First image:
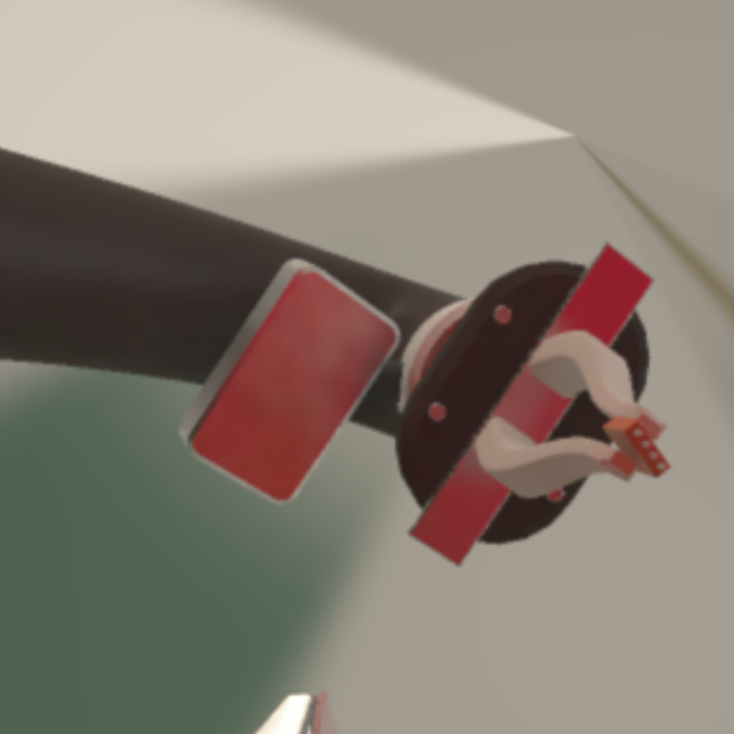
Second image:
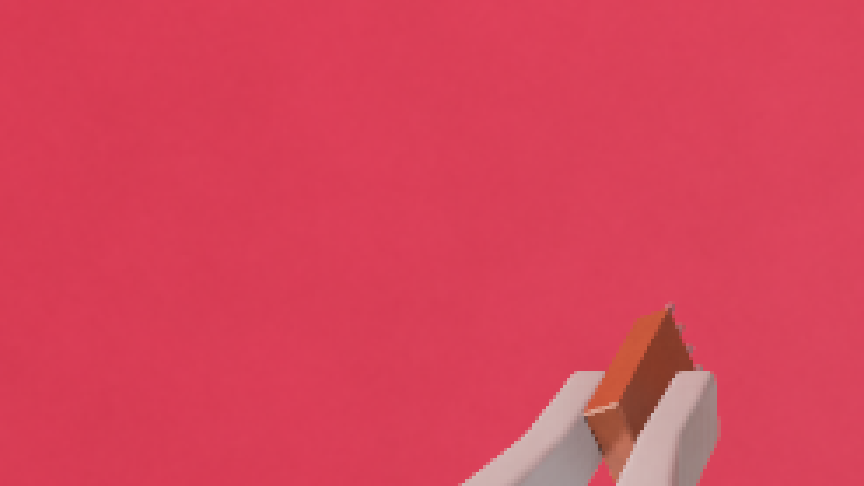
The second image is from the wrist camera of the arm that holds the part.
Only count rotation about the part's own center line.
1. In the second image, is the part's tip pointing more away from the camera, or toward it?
away

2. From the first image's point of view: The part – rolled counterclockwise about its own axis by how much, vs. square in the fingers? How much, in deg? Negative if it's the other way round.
-19
